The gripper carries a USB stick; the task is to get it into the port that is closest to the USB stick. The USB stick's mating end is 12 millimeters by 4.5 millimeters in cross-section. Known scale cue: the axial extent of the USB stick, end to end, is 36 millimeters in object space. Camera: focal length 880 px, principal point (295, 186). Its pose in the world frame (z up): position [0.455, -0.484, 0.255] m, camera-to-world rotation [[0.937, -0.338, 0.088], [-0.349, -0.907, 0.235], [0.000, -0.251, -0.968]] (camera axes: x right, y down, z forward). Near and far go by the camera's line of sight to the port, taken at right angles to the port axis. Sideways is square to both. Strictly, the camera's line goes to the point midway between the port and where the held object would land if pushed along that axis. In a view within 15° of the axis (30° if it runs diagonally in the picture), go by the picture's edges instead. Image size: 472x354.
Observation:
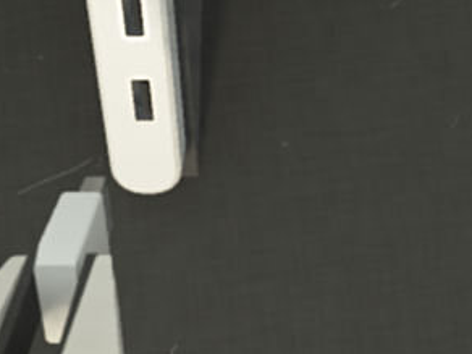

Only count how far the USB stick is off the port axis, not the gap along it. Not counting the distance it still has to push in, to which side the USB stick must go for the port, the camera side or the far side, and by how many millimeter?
To the far side, 7.1 mm.
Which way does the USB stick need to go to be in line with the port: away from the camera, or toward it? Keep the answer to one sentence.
It needs to go away from the camera.
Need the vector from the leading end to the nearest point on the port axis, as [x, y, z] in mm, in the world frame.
[-1.6, -4.8, -5.7]
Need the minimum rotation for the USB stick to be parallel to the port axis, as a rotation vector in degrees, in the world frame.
[5, -2, 0]
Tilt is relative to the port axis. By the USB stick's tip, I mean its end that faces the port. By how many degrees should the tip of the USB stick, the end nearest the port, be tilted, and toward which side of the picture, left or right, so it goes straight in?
2° to the left
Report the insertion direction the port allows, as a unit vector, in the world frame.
[0.26, 0.70, -0.66]
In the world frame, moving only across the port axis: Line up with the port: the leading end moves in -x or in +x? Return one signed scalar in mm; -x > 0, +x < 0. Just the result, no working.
+1.6
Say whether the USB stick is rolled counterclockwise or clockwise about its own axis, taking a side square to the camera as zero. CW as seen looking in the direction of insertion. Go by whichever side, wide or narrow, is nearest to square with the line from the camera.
counterclockwise
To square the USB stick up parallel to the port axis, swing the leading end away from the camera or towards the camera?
towards
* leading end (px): (99, 202)
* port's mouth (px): (142, 100)
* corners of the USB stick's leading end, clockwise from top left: (84, 176), (106, 176), (112, 226), (91, 227)
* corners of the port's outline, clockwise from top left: (130, 79), (150, 79), (154, 121), (135, 121)
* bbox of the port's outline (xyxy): [130, 79, 154, 121]
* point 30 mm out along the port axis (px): (124, 161)
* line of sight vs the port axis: 30°
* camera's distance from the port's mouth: 23.8 cm
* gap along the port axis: 57.7 mm
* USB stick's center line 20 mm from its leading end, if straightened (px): (79, 263)
